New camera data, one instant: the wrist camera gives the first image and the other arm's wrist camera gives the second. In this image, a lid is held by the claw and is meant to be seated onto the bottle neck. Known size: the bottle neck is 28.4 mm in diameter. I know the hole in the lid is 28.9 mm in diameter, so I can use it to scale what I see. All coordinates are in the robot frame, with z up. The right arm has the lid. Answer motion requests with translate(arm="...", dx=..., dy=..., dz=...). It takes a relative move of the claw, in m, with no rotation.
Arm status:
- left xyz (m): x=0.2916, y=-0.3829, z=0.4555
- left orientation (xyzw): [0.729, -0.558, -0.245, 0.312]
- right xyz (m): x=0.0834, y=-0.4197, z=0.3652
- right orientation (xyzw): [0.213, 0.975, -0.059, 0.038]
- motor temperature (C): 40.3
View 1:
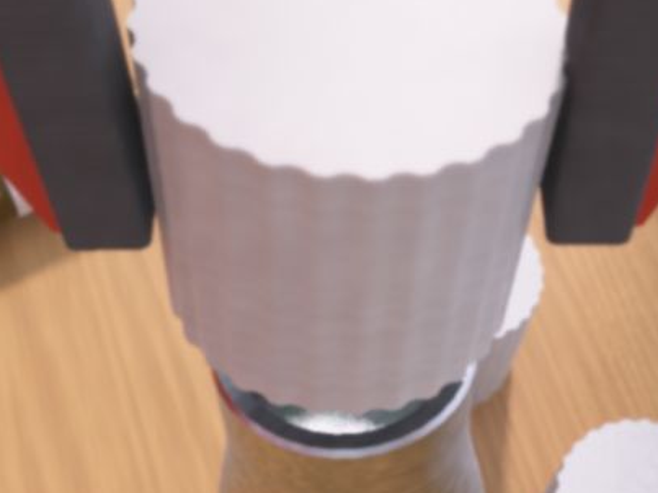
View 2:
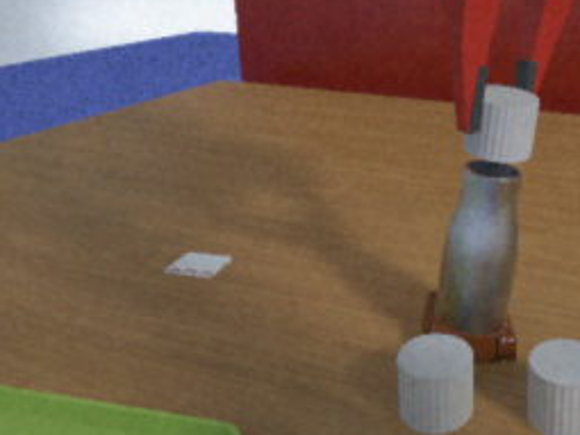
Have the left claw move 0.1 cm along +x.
translate(arm="left", dx=0.0010, dy=0.0000, dz=0.0000)
